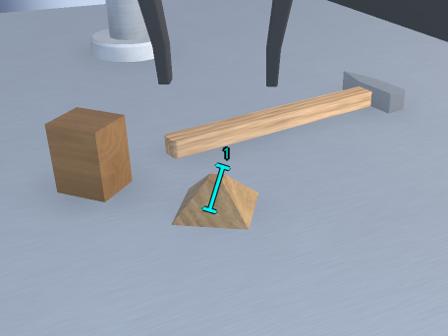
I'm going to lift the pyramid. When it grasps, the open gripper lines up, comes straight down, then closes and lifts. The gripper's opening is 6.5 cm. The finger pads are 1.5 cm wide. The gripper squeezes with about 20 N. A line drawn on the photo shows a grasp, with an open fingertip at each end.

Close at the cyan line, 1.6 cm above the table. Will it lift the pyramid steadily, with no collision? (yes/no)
no
